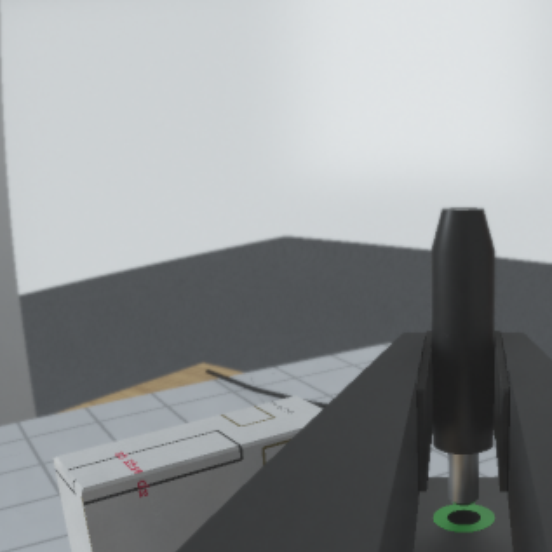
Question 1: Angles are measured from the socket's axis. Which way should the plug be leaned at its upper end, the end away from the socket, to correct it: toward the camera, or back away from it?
Toward the camera
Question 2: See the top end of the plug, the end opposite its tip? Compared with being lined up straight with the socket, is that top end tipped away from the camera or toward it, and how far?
Away from the camera, 3 degrees.
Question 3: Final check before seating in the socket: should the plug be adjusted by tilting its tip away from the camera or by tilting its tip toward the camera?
It should be adjusted by tilting its tip 3° away from the camera.
